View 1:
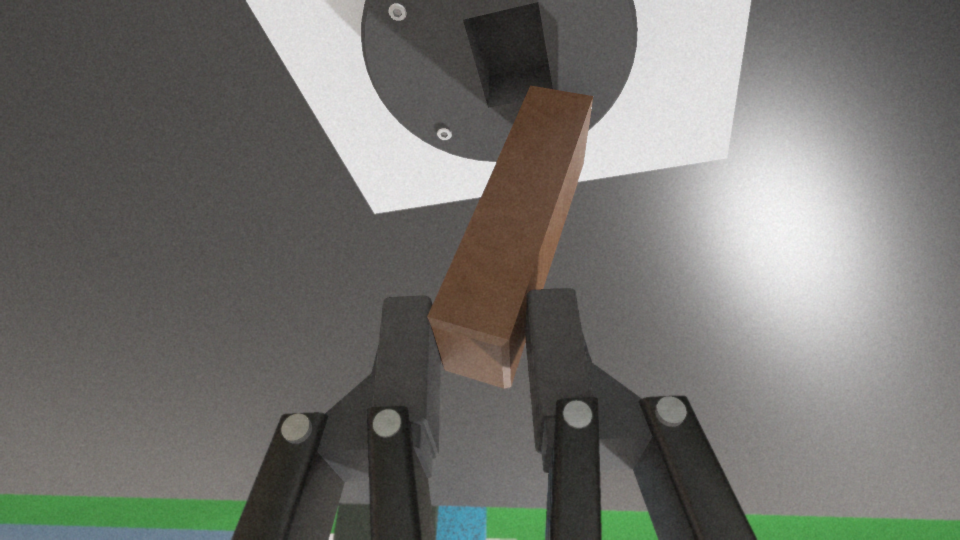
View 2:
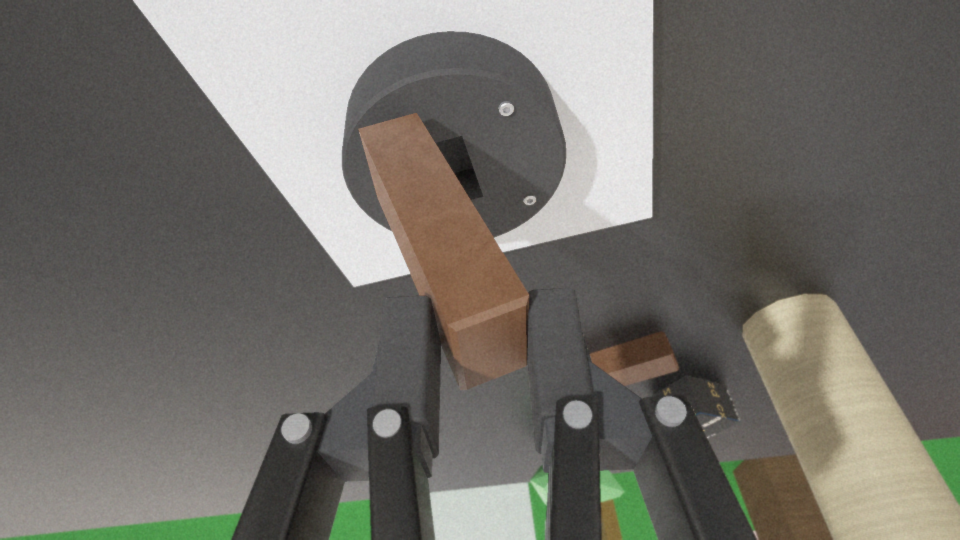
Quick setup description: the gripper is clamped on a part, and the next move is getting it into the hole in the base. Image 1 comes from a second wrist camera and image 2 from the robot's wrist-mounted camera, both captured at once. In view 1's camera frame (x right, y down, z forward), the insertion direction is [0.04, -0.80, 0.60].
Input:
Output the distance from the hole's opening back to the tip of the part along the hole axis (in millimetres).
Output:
7 mm

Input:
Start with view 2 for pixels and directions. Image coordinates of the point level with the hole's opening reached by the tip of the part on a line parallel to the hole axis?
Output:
(395, 140)

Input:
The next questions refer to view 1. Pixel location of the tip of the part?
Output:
(559, 124)

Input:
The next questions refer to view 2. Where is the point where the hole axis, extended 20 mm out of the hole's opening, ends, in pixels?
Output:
(448, 221)

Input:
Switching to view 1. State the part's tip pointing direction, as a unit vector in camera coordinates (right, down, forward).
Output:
[0.33, -0.80, 0.50]

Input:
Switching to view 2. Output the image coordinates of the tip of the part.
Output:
(394, 154)

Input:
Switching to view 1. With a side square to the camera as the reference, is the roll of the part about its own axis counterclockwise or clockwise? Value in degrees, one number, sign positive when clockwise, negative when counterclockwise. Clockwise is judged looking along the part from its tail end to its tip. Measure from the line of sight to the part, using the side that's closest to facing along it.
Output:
-13

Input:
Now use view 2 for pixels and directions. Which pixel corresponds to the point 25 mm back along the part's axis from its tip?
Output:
(421, 207)

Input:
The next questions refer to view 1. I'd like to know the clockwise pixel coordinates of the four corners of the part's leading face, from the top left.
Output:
(536, 87), (589, 96), (581, 157), (534, 148)

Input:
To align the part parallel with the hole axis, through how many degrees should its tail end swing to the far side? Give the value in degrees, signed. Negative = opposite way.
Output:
-2

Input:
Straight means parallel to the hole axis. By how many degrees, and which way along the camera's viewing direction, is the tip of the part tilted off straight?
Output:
2° toward the camera

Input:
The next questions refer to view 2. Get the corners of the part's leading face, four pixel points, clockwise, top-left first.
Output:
(362, 129), (411, 115), (423, 177), (379, 191)

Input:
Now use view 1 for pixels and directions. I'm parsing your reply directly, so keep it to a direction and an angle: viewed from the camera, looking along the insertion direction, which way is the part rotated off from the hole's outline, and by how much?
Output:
clockwise 11°

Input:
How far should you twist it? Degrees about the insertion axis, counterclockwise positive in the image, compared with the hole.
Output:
+11

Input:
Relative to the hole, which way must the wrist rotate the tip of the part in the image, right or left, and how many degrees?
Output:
Left, 18 degrees

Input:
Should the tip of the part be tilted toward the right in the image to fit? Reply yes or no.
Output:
no

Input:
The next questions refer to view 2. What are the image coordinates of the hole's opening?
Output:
(445, 175)

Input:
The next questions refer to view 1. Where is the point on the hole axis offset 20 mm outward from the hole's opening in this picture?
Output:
(510, 107)

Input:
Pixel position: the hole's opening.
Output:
(511, 59)

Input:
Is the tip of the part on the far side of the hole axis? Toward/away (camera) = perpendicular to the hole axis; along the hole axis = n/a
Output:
yes

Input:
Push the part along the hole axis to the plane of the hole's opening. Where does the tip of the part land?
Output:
(558, 108)

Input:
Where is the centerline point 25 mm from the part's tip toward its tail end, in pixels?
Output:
(534, 191)

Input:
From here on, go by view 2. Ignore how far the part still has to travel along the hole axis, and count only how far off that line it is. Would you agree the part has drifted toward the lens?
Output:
Yes

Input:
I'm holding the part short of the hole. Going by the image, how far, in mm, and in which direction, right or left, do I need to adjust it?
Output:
15 mm, right

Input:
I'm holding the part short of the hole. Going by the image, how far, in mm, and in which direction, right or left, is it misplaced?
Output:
15 mm, left
